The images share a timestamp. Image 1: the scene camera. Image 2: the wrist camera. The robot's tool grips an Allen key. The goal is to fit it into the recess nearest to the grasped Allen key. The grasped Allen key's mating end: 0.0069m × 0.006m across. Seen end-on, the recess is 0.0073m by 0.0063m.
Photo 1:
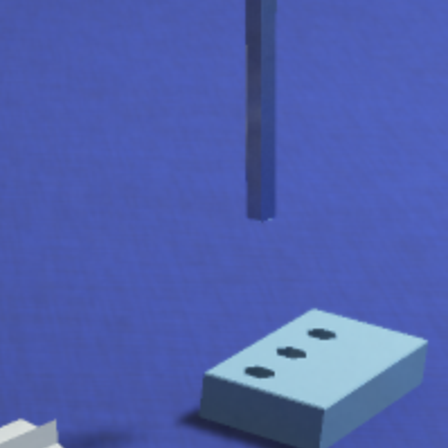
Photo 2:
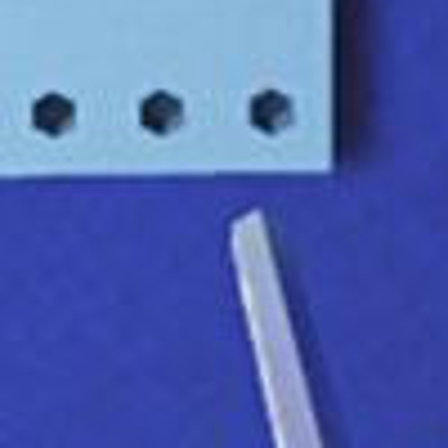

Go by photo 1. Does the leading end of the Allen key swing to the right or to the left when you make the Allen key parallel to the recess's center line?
Left
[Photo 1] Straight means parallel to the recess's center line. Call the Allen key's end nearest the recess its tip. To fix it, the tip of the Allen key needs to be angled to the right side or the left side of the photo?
It needs to be angled to the left side.
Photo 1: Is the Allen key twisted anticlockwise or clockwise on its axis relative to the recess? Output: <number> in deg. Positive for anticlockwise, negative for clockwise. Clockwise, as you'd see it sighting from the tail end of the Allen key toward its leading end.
0
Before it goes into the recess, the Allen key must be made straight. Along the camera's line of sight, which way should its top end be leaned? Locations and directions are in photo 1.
Away from the camera
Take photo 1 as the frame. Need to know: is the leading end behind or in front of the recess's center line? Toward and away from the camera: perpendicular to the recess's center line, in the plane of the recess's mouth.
Behind
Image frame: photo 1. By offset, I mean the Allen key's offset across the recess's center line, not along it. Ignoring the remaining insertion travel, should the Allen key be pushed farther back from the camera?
No.
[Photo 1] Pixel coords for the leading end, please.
[260, 215]
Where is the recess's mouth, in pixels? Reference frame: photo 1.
[259, 372]
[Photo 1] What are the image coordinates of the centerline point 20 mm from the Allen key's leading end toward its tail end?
[260, 127]
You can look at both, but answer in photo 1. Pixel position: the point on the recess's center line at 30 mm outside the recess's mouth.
[274, 240]
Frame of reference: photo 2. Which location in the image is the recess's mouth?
[271, 112]
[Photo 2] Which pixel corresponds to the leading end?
[258, 234]
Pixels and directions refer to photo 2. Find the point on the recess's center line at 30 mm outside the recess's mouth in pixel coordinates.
[259, 191]
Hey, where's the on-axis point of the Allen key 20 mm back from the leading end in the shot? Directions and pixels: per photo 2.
[278, 311]
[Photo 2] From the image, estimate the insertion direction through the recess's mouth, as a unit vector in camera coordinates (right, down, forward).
[0.00, -0.49, 0.87]
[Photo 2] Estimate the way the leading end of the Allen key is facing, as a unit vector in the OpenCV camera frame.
[-0.16, -0.52, 0.84]
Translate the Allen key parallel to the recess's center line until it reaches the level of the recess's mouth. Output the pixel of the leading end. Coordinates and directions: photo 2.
[272, 138]
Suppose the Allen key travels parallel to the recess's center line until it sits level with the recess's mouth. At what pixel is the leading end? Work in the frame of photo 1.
[243, 367]
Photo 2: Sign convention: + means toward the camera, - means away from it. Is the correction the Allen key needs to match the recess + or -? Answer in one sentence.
The correction is +.
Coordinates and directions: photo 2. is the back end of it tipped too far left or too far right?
right
